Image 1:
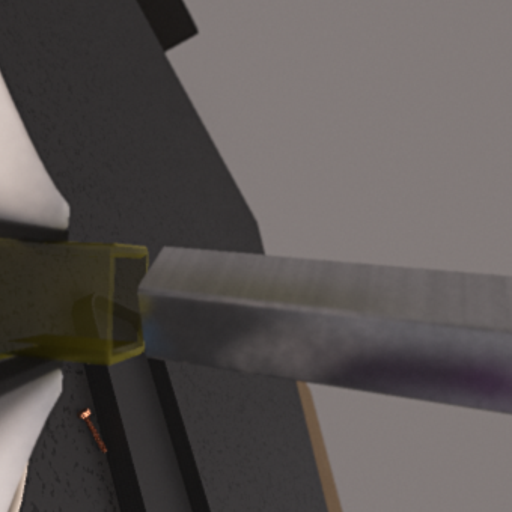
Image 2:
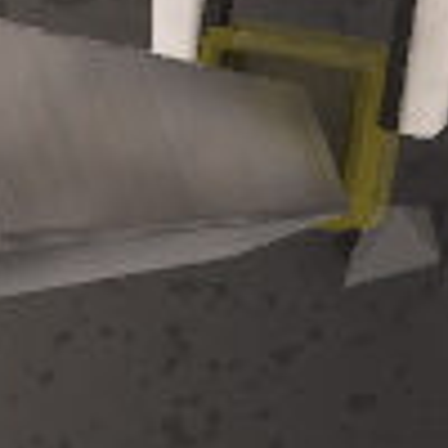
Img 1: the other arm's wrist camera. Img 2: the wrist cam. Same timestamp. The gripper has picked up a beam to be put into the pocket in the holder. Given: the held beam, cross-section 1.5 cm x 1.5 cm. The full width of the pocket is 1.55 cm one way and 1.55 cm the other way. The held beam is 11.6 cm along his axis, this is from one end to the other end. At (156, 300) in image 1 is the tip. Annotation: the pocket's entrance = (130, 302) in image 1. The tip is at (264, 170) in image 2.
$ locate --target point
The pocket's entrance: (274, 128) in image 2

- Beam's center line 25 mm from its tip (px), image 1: (300, 318)
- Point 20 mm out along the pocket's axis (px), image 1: (246, 309)
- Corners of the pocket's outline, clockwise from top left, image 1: (117, 257), (145, 258), (142, 342), (113, 351)
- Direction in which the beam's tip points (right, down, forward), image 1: [-0.91, -0.08, 0.41]
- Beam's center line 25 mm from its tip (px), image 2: (212, 170)
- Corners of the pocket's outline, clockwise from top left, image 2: (218, 48), (354, 72), (330, 210), (195, 184)
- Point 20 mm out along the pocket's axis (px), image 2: (243, 134)
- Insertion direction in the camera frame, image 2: [0.24, 0.03, 0.97]
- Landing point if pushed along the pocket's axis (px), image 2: (269, 169)
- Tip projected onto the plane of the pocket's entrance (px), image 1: (138, 299)

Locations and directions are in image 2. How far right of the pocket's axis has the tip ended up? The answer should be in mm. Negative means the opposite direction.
-0.6

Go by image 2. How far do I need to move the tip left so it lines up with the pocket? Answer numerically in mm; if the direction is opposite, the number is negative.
-0.6

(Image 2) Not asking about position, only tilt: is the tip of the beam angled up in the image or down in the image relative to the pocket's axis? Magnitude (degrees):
2.9° down

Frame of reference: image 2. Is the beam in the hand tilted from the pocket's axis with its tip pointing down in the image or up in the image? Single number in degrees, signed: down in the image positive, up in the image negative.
2.9

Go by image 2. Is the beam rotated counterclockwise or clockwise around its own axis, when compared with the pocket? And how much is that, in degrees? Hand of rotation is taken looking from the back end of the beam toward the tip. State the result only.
31.2° counterclockwise

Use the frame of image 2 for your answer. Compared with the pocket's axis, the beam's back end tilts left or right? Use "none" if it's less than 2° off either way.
Left

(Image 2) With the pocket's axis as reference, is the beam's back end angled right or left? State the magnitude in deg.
2.5° left

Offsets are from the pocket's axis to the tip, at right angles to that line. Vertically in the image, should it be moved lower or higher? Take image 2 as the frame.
Higher

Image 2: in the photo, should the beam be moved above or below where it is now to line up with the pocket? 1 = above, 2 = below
1
